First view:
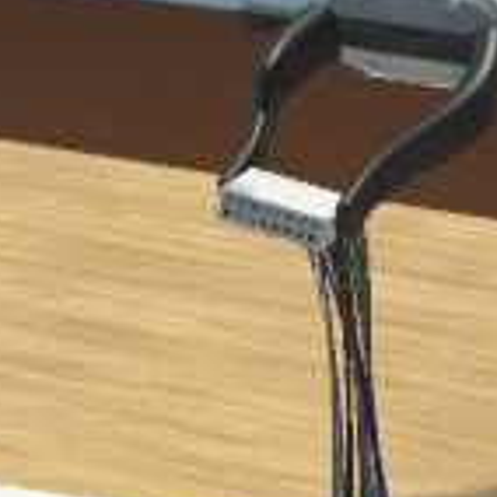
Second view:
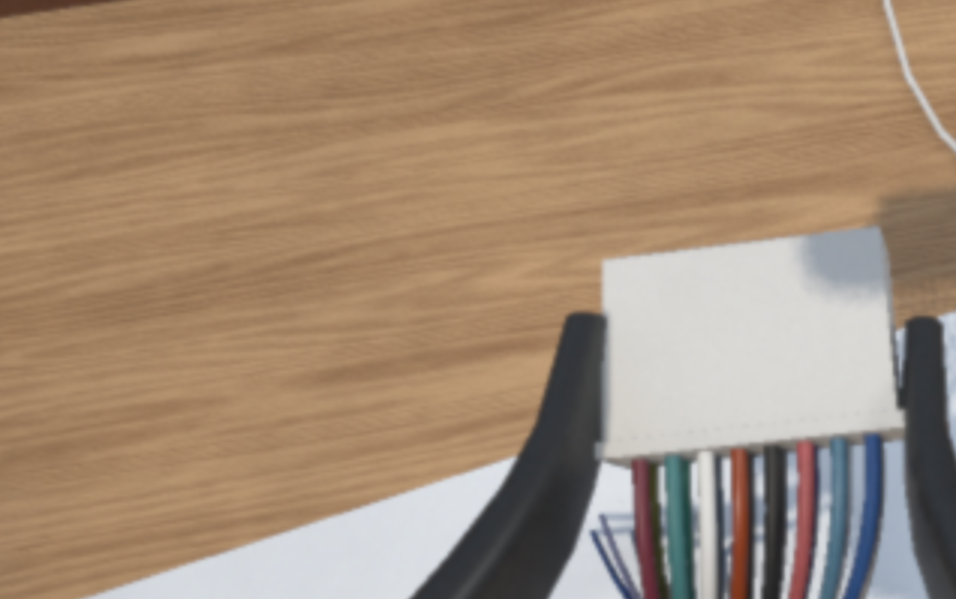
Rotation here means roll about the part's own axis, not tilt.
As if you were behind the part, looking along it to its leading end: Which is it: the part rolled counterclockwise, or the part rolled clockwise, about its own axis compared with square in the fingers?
Counterclockwise

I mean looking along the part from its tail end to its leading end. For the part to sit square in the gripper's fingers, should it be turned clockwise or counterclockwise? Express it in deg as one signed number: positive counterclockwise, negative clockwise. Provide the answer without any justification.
-7
